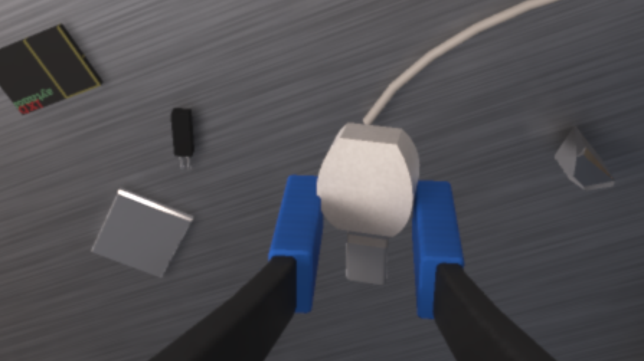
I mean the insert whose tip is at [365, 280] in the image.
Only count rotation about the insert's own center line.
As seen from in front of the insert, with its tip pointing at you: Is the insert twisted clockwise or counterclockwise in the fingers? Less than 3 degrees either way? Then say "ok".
Counterclockwise
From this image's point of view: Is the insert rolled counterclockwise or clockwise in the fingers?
Clockwise
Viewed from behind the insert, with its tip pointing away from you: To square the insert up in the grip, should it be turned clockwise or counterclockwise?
Counterclockwise
